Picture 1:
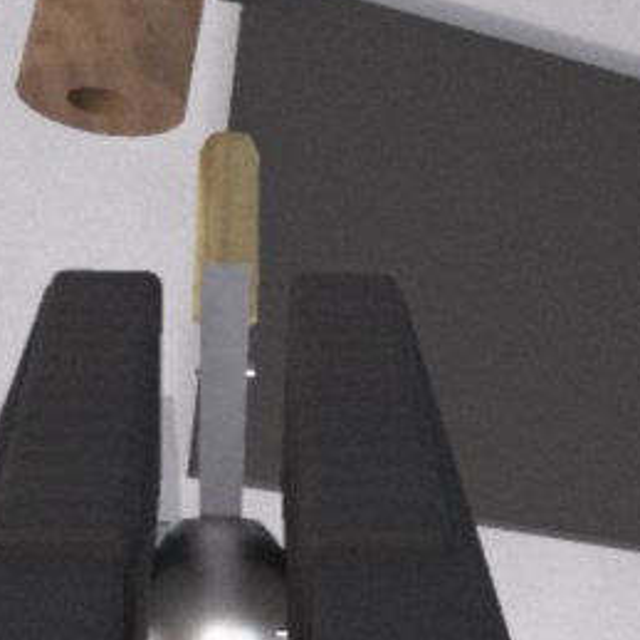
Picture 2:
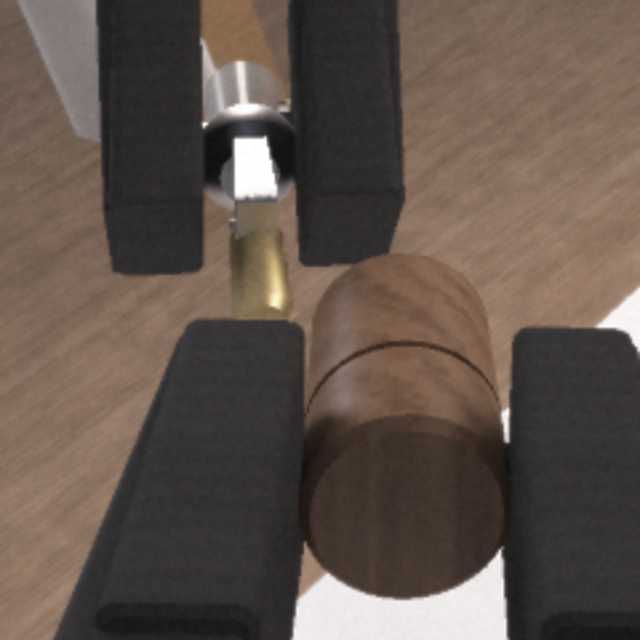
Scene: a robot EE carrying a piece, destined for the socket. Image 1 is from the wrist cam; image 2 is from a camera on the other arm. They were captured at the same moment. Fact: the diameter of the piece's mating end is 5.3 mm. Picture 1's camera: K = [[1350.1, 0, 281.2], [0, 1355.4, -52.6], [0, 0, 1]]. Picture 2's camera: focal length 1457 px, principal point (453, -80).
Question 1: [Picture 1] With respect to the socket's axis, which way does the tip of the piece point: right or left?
left
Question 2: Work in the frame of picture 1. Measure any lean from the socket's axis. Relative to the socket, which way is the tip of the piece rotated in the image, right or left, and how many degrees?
Left, 7 degrees
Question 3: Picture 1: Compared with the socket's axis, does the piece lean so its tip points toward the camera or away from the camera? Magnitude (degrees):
0°
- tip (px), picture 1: (228, 139)
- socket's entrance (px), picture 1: (100, 101)
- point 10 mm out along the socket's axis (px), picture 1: (78, 209)
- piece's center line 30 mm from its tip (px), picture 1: (220, 507)
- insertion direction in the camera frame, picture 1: [0.12, -0.85, 0.51]
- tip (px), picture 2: (264, 325)
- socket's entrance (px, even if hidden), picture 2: (400, 333)
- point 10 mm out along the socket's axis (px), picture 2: (397, 275)
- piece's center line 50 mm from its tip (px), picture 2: (243, 111)
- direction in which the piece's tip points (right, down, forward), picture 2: [0.17, 0.24, -0.95]
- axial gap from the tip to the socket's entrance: 0.002 m
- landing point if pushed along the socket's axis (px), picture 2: (263, 336)
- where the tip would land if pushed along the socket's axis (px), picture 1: (231, 120)
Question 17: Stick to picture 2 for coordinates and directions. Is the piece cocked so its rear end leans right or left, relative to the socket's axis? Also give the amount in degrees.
left, 7°
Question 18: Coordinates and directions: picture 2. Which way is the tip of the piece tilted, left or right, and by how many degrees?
Right, 7 degrees
